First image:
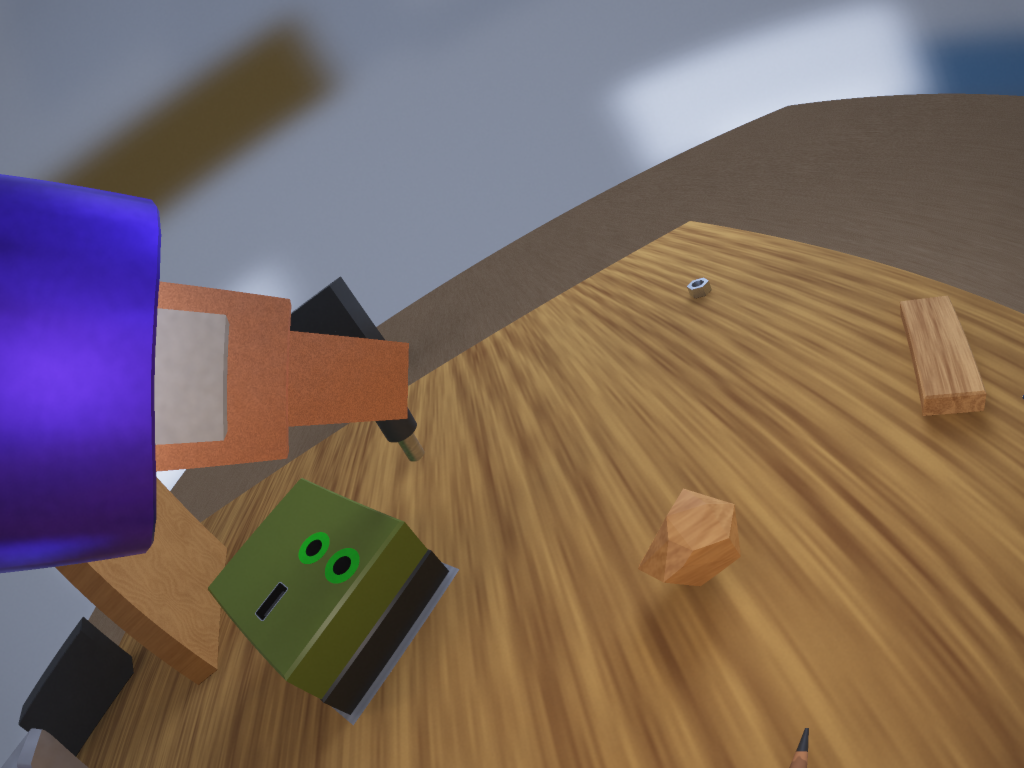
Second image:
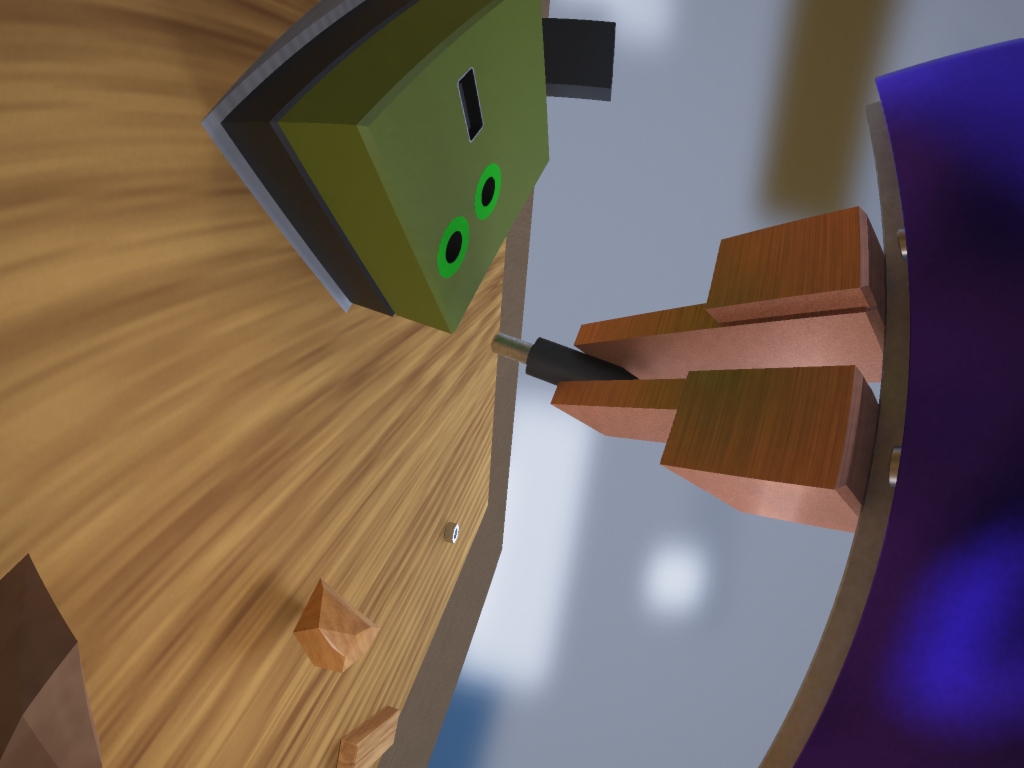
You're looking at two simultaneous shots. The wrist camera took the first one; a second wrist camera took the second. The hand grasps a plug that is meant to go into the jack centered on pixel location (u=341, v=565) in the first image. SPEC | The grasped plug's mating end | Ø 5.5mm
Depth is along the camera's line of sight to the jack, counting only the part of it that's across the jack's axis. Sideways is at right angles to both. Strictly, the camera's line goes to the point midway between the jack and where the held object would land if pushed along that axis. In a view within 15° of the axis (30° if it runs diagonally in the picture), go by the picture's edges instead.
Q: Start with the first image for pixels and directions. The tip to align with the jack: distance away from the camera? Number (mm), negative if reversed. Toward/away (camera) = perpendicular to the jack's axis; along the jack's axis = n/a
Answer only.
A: -14.2

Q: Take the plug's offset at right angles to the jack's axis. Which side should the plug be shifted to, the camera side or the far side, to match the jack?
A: The camera side, 14.2 mm.

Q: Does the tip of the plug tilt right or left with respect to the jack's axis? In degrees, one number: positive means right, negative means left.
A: -1
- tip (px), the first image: (417, 456)
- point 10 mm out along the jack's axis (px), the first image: (320, 544)
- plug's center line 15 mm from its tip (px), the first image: (395, 420)
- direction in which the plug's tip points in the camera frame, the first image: [0.31, 0.78, 0.54]
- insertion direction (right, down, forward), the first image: [0.32, 0.77, 0.55]
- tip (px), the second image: (493, 341)
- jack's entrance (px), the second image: (453, 247)
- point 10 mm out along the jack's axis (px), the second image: (503, 261)
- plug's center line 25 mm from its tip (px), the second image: (584, 374)
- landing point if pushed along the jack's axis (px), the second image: (487, 339)
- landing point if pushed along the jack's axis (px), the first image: (420, 461)
